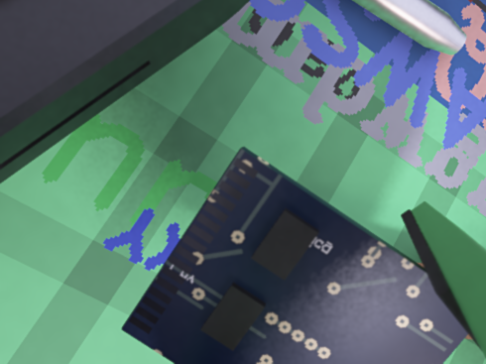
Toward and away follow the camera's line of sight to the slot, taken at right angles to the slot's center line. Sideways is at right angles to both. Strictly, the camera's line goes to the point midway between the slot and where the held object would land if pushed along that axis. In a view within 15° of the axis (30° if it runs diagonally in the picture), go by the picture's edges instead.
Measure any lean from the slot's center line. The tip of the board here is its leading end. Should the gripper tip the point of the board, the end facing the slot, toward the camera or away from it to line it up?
Toward the camera

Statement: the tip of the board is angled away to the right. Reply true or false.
false

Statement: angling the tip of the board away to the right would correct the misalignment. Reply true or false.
true

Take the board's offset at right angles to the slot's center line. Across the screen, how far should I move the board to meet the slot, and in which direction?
4 mm to the left

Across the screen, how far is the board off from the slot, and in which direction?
4 mm to the right
